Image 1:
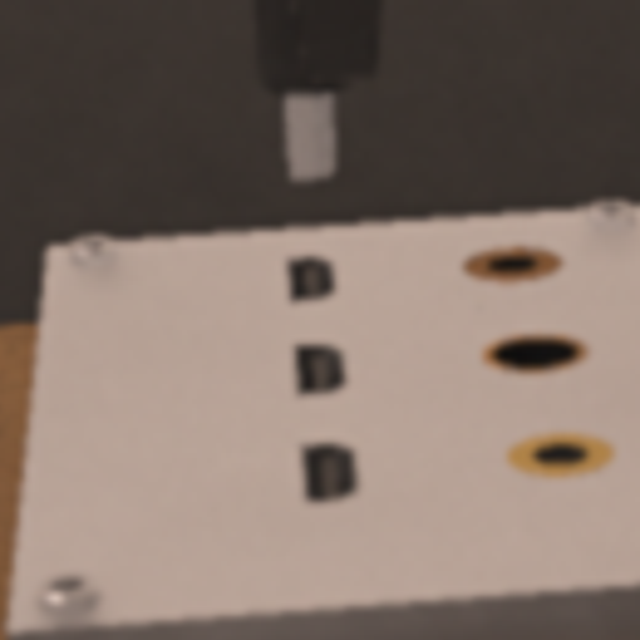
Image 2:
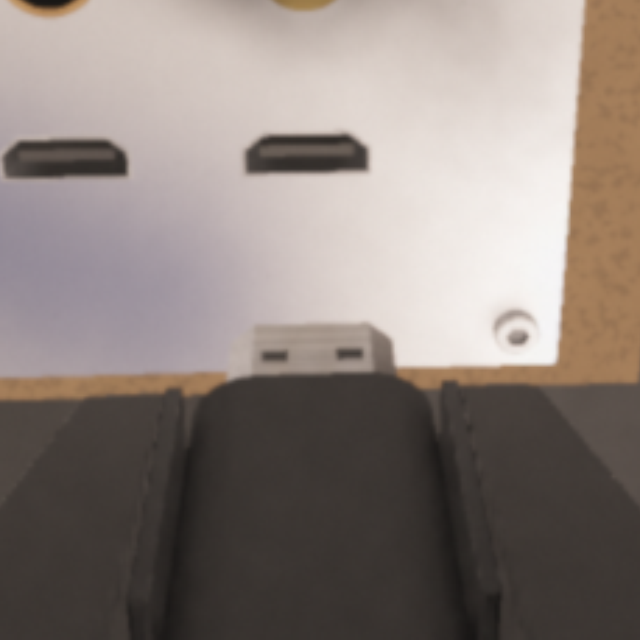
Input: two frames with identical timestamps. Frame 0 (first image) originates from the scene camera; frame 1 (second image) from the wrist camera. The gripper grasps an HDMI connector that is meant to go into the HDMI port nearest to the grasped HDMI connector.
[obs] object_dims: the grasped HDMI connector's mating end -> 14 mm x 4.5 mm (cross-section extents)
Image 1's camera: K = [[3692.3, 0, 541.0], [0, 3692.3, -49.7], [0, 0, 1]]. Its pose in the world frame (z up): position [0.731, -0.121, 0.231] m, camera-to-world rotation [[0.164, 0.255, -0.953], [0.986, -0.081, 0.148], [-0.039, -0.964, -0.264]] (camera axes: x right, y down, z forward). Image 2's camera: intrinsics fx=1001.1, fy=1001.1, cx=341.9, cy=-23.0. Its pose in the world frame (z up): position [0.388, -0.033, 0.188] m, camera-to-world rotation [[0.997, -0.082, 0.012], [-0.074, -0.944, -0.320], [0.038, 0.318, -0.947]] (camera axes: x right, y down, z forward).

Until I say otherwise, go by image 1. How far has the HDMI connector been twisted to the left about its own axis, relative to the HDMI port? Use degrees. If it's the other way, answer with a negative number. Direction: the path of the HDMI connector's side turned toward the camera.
0
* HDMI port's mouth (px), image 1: [330, 471]
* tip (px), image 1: [311, 156]
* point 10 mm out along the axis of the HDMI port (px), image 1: [324, 380]
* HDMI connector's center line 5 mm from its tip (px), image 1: [308, 108]
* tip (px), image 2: [312, 343]
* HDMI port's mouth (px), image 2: [306, 153]
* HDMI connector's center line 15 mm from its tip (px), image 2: [313, 480]
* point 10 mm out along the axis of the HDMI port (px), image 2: [307, 197]
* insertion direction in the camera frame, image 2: [-0.04, -0.32, 0.95]
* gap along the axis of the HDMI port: 34 mm
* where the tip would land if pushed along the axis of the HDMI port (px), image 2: [309, 153]
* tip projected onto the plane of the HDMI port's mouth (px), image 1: [329, 473]
